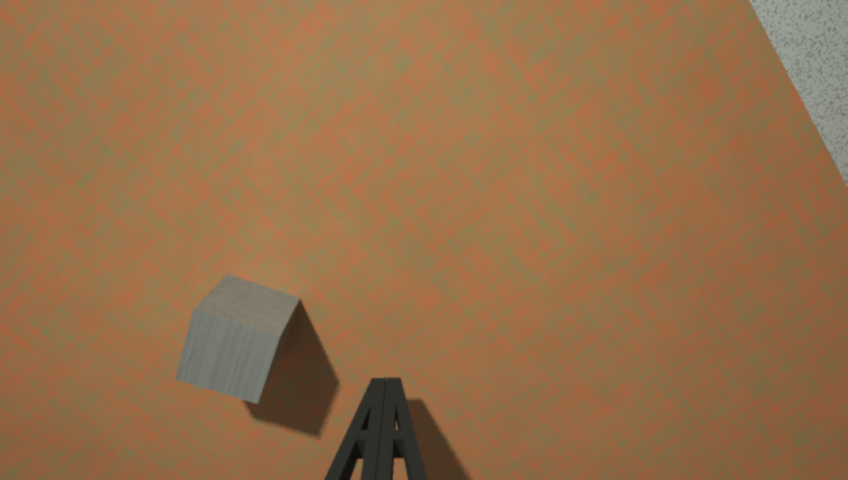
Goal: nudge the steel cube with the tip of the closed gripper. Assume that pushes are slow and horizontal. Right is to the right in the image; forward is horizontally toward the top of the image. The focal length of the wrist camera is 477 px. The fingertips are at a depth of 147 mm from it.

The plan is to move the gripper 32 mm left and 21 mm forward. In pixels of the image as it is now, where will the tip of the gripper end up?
[273, 323]

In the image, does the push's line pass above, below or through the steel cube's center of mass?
Above it

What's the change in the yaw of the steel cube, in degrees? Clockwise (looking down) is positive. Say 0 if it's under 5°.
-27

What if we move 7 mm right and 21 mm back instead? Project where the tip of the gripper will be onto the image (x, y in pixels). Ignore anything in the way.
[409, 438]
